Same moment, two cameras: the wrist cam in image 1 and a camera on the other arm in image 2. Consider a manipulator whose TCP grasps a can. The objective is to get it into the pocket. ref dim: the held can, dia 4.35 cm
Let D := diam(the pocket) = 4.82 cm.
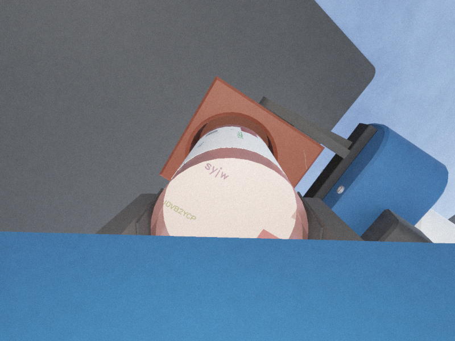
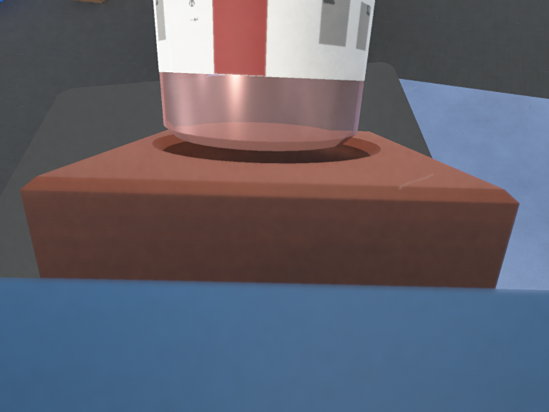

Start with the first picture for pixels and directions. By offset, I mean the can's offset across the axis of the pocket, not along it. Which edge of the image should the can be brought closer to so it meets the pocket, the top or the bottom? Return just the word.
top
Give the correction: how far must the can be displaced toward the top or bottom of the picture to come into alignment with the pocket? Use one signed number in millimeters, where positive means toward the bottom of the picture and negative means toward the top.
-2 mm
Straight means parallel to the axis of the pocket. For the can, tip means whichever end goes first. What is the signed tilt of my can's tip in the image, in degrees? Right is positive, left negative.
-2°
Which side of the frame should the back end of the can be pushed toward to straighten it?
Left
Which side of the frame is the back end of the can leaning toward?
Right
